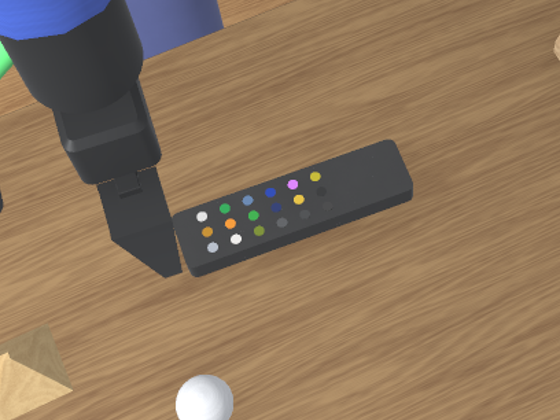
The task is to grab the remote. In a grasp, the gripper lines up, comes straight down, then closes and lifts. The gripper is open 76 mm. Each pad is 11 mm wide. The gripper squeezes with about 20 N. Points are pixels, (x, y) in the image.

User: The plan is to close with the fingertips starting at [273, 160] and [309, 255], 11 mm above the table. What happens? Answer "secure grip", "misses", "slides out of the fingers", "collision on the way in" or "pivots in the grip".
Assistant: secure grip
